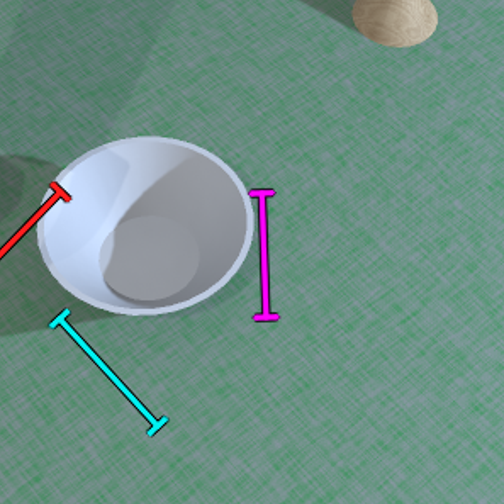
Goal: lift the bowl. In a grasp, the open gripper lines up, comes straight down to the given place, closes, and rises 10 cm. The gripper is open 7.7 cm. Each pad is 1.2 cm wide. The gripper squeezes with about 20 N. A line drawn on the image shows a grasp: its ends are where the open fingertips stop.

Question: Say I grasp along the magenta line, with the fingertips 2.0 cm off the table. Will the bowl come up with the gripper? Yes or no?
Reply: No
